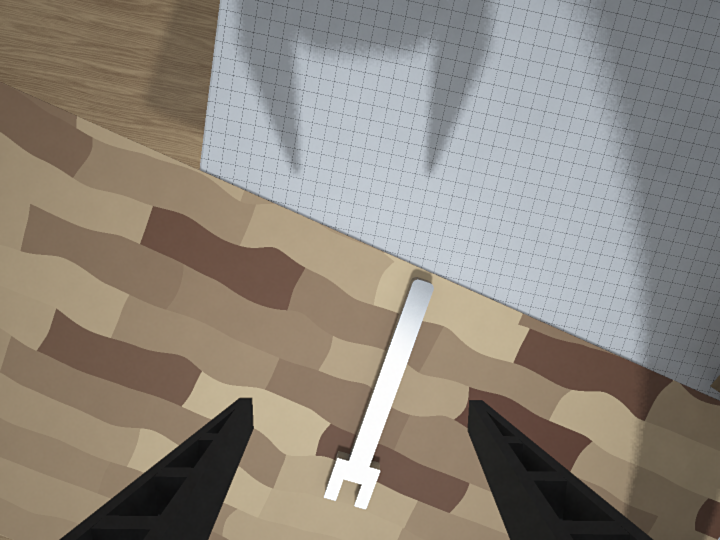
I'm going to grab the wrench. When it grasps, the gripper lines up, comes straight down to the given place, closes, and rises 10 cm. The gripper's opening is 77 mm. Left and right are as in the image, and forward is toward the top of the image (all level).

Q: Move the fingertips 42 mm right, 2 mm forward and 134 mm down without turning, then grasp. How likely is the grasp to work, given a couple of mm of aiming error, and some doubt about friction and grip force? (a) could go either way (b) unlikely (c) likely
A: a

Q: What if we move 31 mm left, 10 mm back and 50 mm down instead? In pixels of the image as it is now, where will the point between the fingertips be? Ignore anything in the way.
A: (297, 377)

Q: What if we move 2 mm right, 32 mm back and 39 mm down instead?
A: (364, 431)

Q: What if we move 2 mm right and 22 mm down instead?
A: (366, 385)

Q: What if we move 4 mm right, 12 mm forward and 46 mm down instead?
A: (369, 337)
